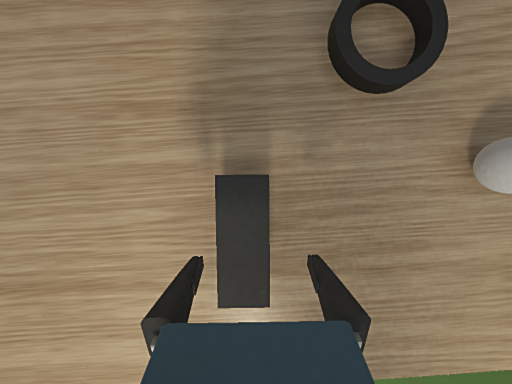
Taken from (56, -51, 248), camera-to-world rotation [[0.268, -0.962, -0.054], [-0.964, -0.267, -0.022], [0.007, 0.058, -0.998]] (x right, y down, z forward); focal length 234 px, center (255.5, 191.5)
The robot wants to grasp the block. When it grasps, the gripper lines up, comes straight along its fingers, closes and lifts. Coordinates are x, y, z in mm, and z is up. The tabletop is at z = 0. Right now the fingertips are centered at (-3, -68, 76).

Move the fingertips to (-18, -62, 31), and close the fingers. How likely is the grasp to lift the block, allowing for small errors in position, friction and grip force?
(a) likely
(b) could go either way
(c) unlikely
a

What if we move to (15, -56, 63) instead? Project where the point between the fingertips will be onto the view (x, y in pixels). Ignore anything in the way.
(246, 228)

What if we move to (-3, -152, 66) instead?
(356, 283)
